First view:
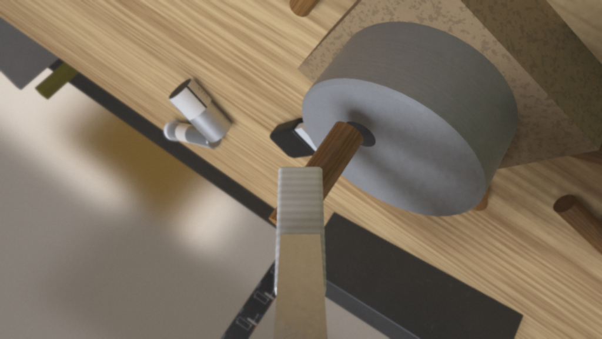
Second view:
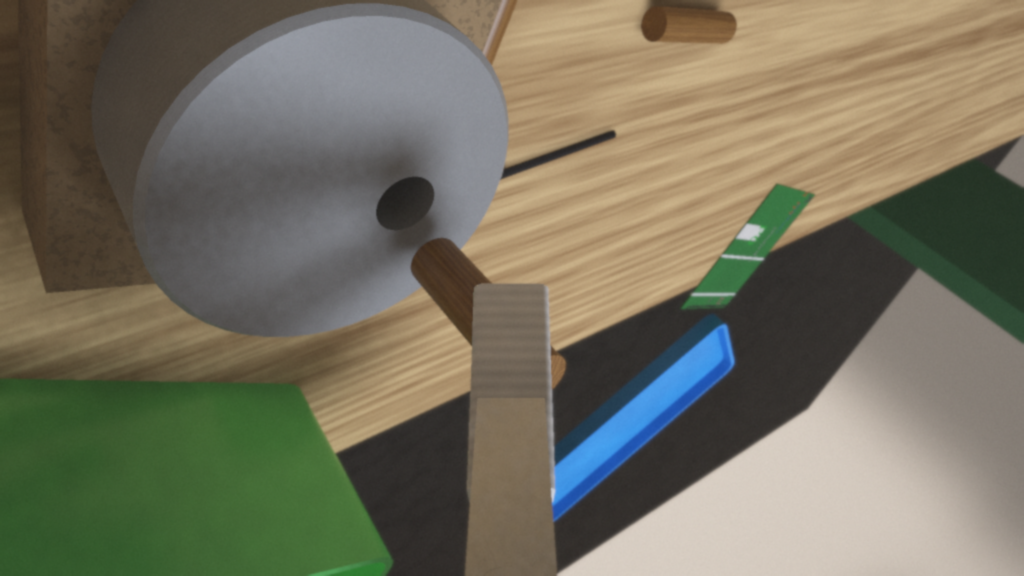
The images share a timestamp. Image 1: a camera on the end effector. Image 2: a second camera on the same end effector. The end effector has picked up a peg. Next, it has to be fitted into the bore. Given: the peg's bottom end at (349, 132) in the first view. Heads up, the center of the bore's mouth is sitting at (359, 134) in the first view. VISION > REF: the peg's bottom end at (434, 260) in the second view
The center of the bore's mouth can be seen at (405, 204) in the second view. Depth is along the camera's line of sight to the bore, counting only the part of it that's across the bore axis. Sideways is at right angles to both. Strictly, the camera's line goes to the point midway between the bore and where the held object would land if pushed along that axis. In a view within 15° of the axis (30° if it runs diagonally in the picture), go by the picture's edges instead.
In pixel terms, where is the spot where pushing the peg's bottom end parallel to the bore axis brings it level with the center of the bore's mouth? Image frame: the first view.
(360, 116)
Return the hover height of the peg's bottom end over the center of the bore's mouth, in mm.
7
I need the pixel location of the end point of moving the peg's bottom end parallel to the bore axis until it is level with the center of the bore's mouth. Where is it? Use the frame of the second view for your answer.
(417, 238)
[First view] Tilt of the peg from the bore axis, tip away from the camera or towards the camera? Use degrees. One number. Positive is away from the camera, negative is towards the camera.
-5.9
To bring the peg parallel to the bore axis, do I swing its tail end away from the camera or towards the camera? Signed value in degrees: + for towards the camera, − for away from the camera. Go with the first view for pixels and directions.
5.9
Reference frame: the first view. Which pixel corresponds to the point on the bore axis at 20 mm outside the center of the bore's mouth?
(328, 179)
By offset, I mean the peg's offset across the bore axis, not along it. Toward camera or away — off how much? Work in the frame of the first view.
10 mm toward the camera.
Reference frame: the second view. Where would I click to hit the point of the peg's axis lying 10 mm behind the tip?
(460, 289)
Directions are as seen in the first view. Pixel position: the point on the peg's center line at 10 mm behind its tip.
(331, 157)
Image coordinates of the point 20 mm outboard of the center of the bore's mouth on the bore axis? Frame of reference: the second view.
(460, 271)
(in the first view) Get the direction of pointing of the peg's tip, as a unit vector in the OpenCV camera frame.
[0.56, -0.79, 0.26]
